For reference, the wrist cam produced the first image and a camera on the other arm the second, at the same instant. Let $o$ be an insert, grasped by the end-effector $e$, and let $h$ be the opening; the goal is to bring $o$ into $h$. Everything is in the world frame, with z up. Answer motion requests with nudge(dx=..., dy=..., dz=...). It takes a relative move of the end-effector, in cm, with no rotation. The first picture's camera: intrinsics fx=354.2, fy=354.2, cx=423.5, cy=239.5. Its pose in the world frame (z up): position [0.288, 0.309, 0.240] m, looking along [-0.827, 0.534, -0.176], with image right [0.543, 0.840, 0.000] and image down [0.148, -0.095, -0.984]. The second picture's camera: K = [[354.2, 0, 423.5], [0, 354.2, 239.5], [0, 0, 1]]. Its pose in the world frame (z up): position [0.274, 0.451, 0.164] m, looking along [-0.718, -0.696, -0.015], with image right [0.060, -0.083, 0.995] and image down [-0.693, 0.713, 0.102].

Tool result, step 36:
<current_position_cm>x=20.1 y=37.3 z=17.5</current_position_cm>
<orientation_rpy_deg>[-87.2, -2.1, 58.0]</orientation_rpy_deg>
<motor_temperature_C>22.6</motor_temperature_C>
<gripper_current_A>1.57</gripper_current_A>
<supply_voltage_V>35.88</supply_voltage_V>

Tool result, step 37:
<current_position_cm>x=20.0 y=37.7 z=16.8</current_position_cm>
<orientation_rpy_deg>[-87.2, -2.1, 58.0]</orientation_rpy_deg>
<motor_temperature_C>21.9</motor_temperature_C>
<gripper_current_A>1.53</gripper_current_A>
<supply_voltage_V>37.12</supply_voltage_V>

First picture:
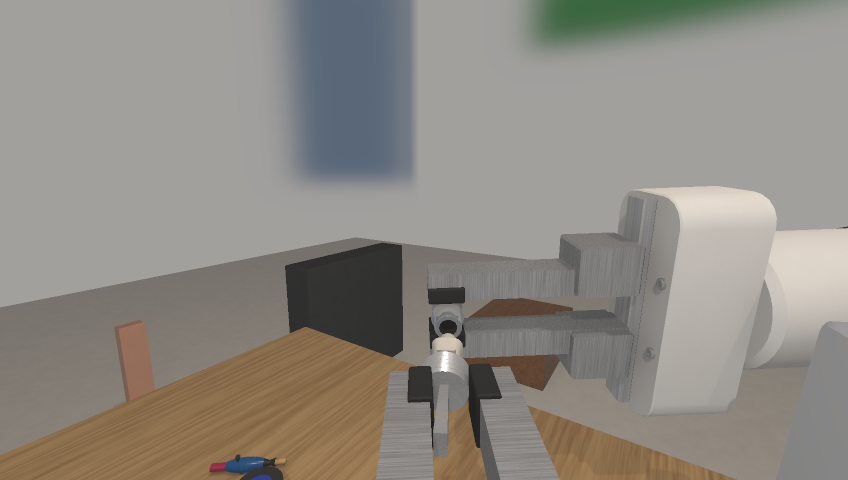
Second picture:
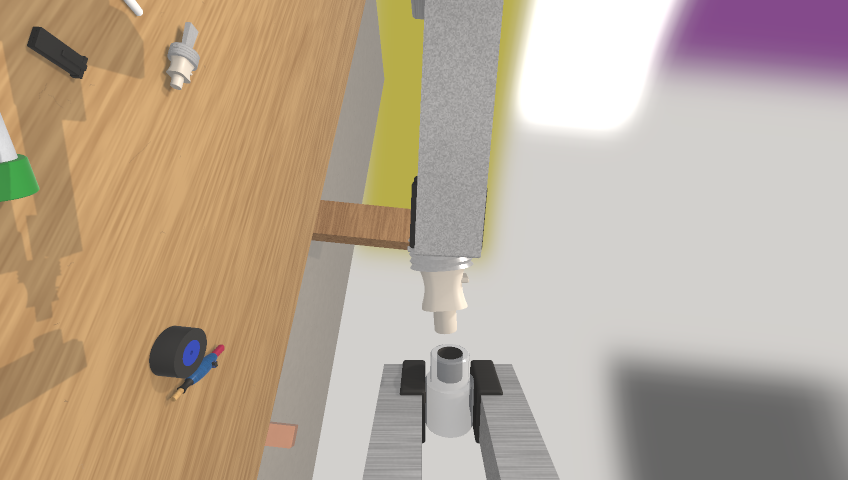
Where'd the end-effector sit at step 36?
x=20.1 y=37.3 z=17.5

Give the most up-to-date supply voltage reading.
37.12 V
